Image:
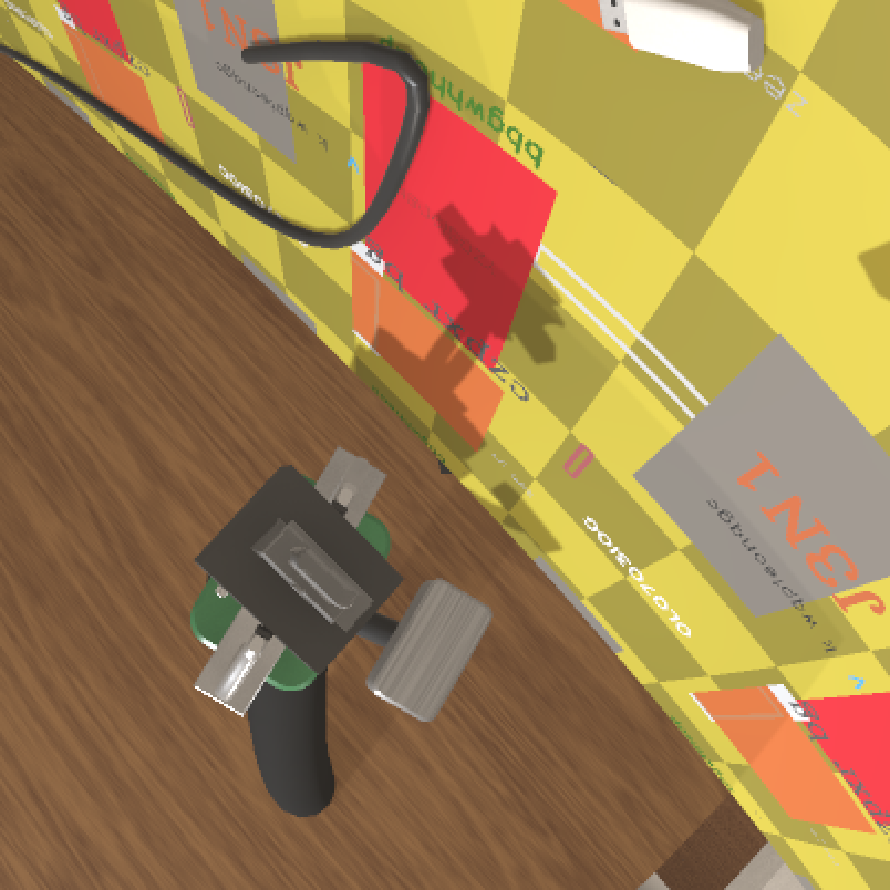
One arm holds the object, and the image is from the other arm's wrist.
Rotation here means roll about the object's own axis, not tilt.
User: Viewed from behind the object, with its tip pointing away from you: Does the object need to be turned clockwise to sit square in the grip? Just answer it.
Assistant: yes
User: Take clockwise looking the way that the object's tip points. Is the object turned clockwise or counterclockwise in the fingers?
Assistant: counterclockwise
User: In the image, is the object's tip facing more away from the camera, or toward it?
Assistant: toward
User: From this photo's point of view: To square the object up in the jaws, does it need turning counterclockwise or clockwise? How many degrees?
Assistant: counterclockwise, 12°
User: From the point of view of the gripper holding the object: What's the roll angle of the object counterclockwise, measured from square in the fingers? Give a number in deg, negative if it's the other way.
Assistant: 12
